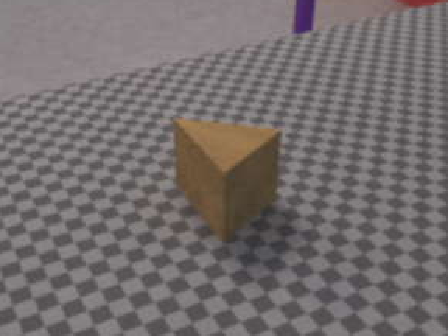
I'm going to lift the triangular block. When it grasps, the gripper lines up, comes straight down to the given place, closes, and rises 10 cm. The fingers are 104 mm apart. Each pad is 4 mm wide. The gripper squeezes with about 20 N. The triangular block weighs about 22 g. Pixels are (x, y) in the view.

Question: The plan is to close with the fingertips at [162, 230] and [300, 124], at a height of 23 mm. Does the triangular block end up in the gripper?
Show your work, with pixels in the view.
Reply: Way in: clear.
The fingers overlap it by 15 mm from their tips.
Width at the pads: 35 mm
Once gripped, the pads press on it about 25° from head-on.
Weight: about 22 g
Center of mass: [225, 174], 7 mm horizontally from the middle of where it's gripped
The pads can hold that.
Answer: Yes.
